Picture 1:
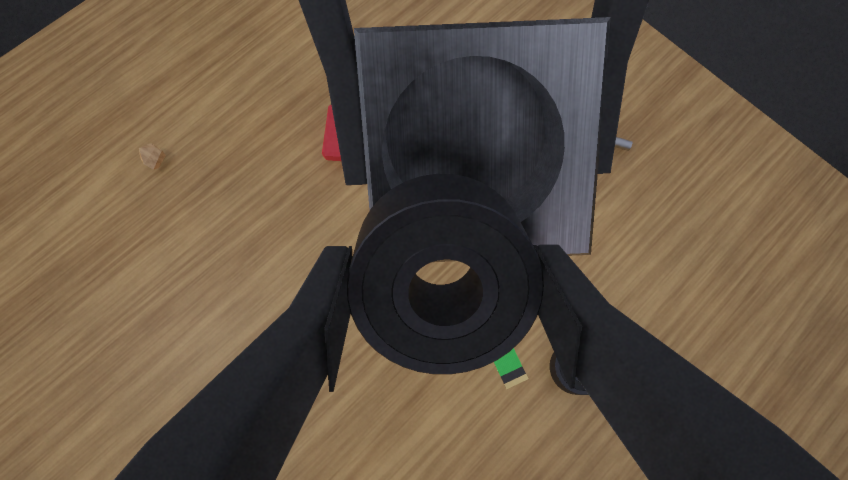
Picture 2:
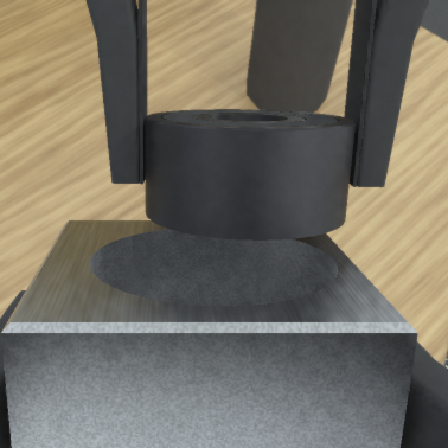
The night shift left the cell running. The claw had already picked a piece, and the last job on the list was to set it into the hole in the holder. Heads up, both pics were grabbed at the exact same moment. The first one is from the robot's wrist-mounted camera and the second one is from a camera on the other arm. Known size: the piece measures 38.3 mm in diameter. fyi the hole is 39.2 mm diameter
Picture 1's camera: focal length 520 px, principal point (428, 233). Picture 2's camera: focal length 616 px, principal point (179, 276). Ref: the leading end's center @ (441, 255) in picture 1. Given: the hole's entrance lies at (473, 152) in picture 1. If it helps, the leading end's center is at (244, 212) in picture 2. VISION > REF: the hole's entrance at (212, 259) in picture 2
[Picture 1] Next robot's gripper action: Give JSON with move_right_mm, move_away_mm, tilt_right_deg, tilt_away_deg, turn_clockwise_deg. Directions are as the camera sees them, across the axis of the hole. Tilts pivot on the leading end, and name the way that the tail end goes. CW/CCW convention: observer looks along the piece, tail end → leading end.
{"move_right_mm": 12.3, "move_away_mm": -20.8, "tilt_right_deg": 0, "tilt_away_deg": 0, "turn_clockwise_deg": 0}
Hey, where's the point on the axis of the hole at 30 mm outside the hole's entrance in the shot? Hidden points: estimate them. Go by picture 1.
(493, 194)
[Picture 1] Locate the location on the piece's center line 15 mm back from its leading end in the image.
(444, 286)
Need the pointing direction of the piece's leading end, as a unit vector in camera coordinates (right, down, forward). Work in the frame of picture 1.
[-0.03, -0.37, 0.93]
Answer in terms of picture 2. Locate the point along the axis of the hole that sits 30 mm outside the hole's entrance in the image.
(218, 61)
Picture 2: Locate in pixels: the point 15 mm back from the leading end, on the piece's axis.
(247, 134)
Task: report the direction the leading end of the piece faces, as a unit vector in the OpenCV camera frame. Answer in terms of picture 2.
[-0.01, 0.94, 0.34]
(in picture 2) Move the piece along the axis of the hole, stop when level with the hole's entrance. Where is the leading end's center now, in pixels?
(243, 223)
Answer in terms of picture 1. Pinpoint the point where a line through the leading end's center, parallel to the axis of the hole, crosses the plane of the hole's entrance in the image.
(440, 252)
